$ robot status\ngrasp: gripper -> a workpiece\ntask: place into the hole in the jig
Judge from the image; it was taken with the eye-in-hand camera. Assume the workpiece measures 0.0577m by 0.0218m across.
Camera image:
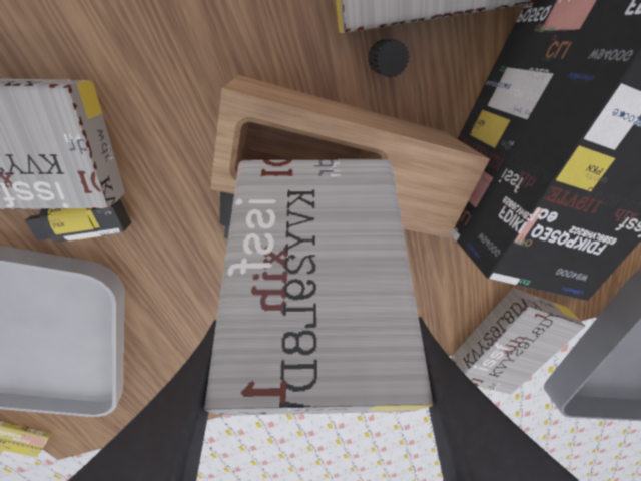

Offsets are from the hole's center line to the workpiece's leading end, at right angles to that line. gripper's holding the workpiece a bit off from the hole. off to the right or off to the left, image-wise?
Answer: to the right
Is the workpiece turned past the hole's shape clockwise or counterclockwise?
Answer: counterclockwise
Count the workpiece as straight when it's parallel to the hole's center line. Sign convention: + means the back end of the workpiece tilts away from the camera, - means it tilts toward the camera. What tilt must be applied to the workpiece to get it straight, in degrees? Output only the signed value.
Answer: -28
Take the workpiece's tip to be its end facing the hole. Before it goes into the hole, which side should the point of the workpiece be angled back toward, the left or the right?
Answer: It should be angled back toward the left.
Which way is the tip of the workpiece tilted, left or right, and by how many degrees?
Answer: Right, 7 degrees
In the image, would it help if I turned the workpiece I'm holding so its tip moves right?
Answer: No
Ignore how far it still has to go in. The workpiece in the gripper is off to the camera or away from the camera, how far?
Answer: Away from the camera, 3.1 mm.
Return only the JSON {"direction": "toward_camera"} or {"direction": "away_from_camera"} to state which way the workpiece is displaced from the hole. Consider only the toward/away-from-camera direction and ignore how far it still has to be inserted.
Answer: {"direction": "away_from_camera"}
